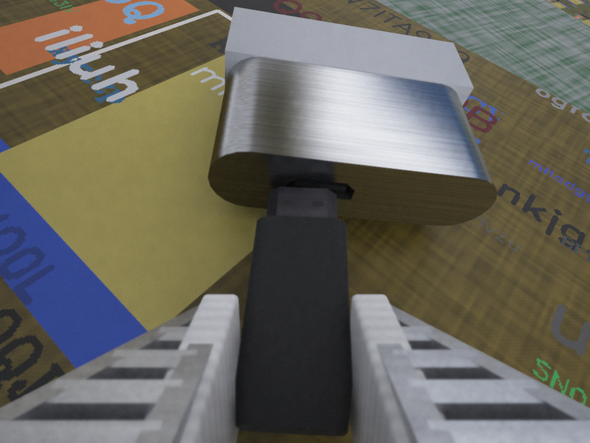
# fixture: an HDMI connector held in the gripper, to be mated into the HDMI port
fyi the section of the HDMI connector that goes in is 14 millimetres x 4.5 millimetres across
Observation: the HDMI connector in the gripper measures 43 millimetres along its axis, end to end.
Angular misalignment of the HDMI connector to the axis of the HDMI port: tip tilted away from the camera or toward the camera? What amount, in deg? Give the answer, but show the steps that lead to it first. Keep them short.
If it were straight, the HDMI connector would be seen about 51° from end-on
It's seen about 50° from end-on
Its tail end leans 51 - 50 = 1° toward the camera, so its tip points away from the camera
=> Away, 1°

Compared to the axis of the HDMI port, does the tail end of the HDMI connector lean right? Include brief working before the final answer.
Tip at (302, 193)
30 mm back along its center line: (296, 337)
If it were straight, that would be at (303, 338)
The difference has a component of 7.8 px left
At about 6.22 px/mm, that's 7.8 / 6.22 = 1.3 mm
Its tail end leans asin(1.3 / 30) = 2° that way, so its tip points right
=> No

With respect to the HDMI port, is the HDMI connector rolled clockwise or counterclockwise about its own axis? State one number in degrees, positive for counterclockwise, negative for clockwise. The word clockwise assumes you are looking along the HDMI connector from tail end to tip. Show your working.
Across its tip, its midline runs from (269, 192) to (336, 195)
Matched to the HDMI port, that would run from (269, 189) to (335, 198)
So it's rolled about 9° counterclockwise
=> +9

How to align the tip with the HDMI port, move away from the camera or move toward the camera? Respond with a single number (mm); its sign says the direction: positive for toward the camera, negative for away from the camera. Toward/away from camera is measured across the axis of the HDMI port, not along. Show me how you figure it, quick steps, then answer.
Tip at (302, 193), HDMI port at (320, 189)
Gap along the axis ≈ 1.8 mm
Pushed straight in, it lands at (302, 187)
Its miss has a component of 2.2 px toward the camera
Scale that way ≈ 3.07 px/mm
Offset = 2.2 / 3.07 = 0.7 mm
=> -0.7

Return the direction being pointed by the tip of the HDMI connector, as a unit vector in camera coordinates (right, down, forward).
[0.05, -0.81, 0.58]
